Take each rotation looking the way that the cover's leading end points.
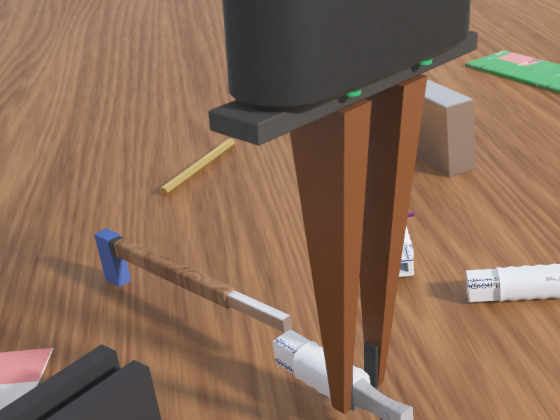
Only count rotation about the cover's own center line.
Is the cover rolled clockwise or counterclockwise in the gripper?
Counterclockwise
